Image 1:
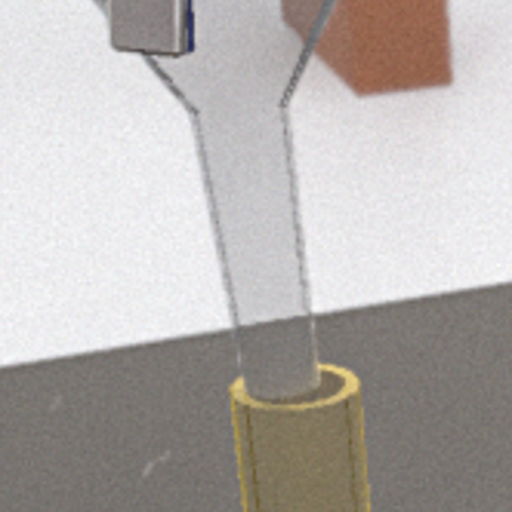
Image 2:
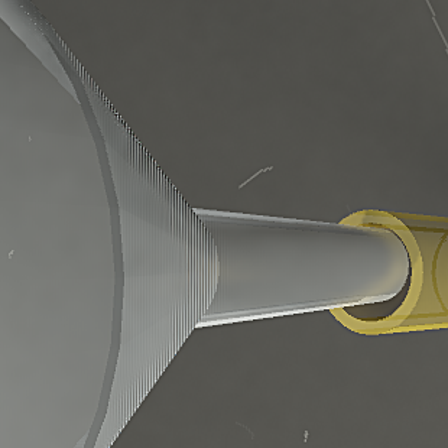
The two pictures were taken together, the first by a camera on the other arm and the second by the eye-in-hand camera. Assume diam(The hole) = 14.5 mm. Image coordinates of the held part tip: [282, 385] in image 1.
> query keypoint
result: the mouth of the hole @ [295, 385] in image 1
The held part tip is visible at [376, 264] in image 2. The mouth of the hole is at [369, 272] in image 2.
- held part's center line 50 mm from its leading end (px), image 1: [226, 31]
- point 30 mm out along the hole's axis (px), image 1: [275, 182]
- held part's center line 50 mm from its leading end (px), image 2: [89, 269]
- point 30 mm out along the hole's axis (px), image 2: [213, 271]
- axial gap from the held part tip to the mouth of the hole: 0.5 mm
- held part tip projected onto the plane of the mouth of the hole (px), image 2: [378, 264]
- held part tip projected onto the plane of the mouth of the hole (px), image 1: [282, 388]
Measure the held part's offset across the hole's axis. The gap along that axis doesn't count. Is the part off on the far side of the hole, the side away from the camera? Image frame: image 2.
No
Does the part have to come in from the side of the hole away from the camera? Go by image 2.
No
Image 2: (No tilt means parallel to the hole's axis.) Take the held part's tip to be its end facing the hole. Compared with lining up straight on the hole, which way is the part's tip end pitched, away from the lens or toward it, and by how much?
Away from the lens, 3°
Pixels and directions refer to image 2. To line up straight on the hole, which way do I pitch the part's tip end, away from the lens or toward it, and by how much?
Toward the lens, 3°
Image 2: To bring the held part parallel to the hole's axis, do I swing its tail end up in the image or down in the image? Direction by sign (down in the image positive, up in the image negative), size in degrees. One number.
-1
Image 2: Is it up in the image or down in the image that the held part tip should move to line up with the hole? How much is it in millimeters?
down, 1.1 mm
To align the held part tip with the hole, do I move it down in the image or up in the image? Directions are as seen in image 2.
down
